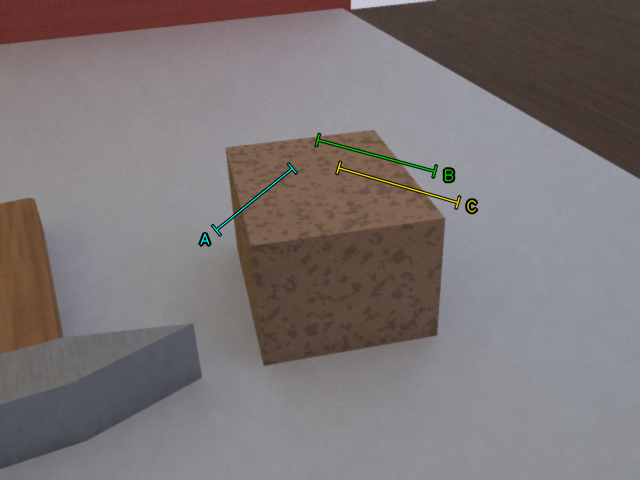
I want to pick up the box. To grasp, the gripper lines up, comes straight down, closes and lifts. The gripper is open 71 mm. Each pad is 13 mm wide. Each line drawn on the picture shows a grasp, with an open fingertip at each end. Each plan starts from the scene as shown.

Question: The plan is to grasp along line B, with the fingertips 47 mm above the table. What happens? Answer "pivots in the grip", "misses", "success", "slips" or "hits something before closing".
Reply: slips

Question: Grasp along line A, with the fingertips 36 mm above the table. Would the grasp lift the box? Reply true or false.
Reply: false

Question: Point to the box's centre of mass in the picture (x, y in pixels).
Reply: (324, 235)
